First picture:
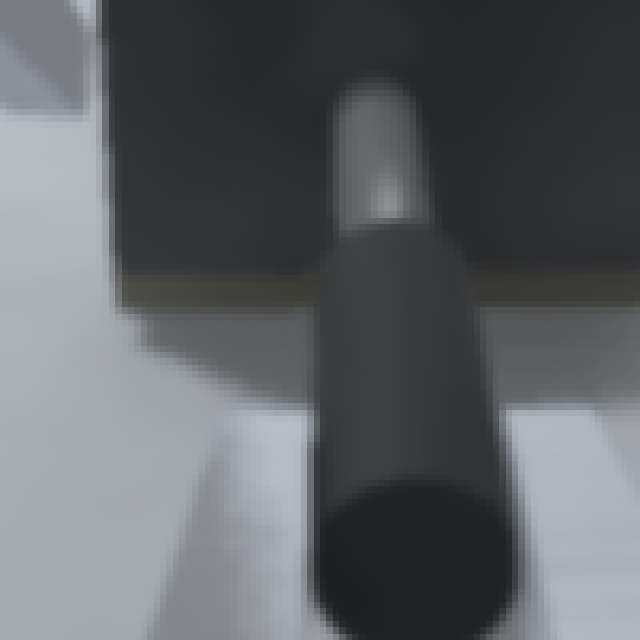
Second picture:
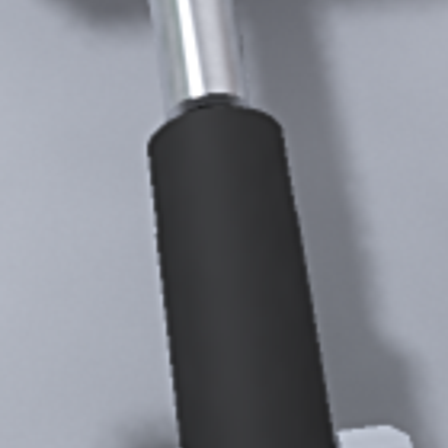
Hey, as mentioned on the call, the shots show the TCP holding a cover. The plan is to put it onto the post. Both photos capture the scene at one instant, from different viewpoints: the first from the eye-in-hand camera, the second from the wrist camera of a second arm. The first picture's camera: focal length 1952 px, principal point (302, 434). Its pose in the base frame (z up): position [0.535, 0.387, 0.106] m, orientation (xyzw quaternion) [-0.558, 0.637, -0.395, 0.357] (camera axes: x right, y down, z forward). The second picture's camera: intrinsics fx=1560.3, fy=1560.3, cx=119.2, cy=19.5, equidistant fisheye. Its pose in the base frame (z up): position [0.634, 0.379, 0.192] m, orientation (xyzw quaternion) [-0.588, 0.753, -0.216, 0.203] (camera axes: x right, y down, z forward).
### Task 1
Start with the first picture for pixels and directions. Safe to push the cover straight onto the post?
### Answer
Yes. It's lined up and straight, so push it straight on.
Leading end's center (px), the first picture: (393, 291)
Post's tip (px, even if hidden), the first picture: (389, 282)
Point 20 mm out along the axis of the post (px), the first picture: (396, 358)
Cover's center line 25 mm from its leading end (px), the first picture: (400, 389)
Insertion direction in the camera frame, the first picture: [0.01, -0.43, 0.90]
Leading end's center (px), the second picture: (215, 140)
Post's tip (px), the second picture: (210, 123)
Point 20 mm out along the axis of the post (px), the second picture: (232, 273)
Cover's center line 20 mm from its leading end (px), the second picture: (236, 292)
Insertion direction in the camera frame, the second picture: [-0.10, -0.82, 0.57]
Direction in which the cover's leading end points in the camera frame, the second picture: [-0.09, -0.82, 0.57]
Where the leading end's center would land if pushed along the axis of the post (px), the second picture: (212, 122)
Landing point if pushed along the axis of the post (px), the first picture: (392, 282)
